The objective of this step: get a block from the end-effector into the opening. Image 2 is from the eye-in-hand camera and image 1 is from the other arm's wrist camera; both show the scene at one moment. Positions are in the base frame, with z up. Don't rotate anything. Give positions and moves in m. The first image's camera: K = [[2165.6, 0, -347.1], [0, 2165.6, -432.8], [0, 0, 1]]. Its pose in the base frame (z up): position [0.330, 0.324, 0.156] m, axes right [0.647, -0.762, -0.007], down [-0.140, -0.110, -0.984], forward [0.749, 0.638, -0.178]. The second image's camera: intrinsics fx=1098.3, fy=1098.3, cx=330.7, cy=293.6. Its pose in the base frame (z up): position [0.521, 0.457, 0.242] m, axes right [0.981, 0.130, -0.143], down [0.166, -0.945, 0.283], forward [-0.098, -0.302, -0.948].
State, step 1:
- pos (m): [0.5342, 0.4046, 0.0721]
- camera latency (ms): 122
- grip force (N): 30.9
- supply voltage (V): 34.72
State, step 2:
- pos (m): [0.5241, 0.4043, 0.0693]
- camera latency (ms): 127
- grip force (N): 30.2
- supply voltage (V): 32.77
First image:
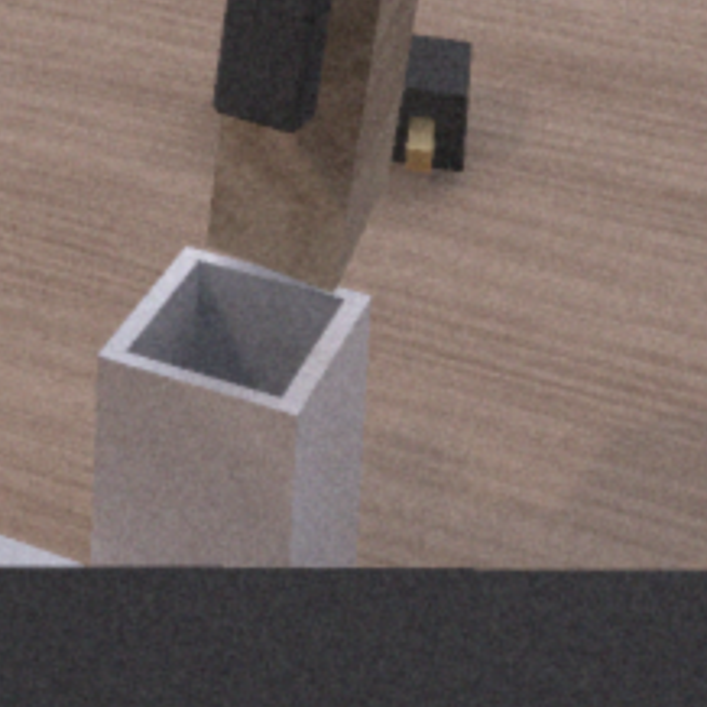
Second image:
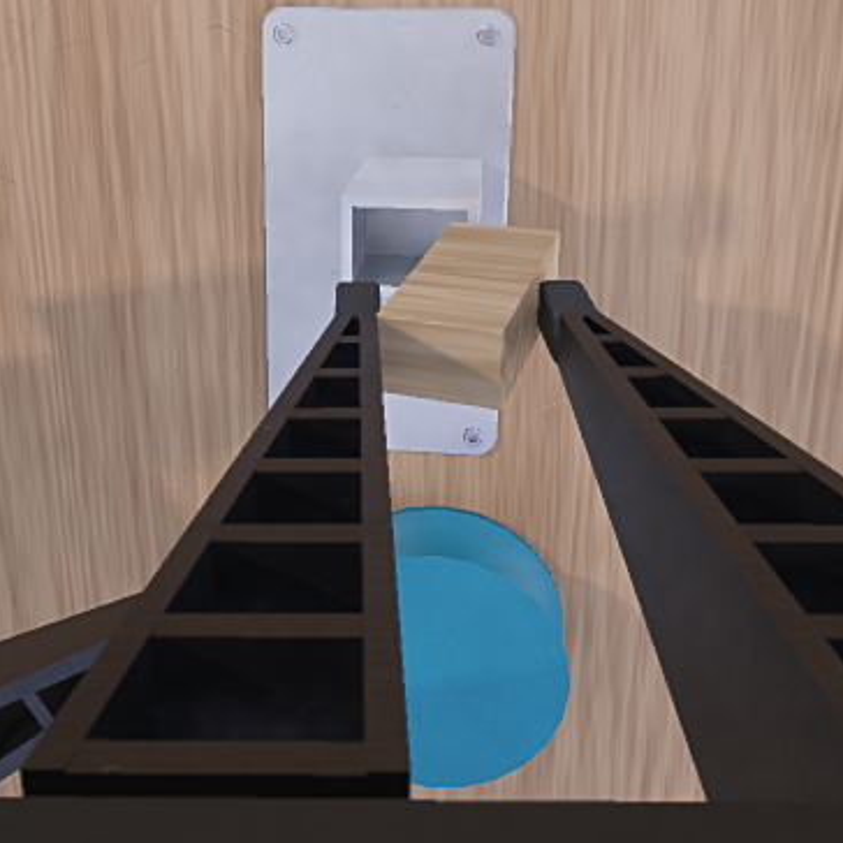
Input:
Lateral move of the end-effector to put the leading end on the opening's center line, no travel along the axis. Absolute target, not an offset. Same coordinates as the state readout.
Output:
[0.5068, 0.4025, 0.0693]
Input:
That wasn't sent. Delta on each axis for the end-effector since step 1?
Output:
[-0.0101, -0.0003, -0.0028]
